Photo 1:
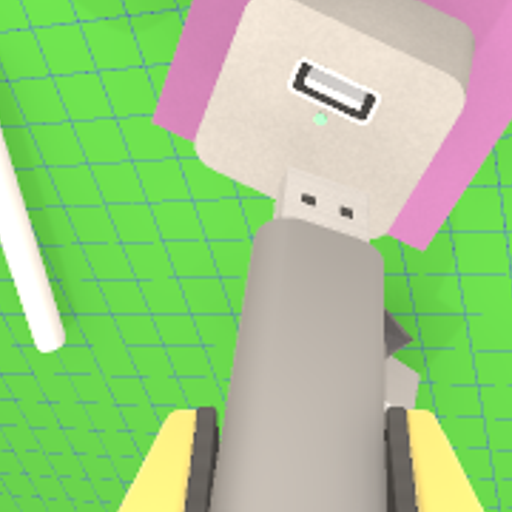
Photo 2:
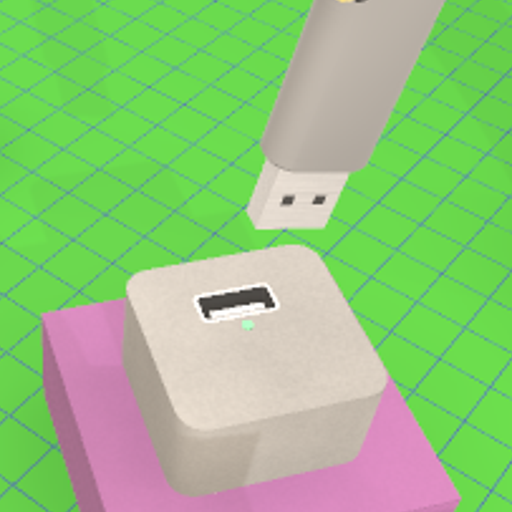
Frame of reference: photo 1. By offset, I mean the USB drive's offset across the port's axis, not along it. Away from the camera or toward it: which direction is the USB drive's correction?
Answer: Toward the camera.

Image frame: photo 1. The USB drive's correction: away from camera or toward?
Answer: Toward the camera.

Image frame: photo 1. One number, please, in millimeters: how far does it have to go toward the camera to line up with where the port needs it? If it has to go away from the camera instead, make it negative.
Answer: +2.9 mm

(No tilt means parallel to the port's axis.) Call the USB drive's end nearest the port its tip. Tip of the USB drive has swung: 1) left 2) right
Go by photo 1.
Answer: 1

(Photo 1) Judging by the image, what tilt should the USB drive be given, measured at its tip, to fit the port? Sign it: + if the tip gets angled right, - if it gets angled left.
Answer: 11°

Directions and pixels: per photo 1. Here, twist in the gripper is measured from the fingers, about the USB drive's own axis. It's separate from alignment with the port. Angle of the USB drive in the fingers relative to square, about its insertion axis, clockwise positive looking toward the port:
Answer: +21°

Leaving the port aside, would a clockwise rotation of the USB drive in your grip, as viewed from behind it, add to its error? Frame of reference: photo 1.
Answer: Yes

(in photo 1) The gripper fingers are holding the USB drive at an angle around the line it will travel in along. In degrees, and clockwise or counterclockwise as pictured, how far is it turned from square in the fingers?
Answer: 21 degrees, clockwise

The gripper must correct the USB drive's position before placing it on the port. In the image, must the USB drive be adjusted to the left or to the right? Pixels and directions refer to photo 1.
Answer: To the left

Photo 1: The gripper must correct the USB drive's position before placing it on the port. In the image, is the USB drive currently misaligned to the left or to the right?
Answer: To the right

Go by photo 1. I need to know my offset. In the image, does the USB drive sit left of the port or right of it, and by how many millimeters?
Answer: Right of it, 4.1 mm
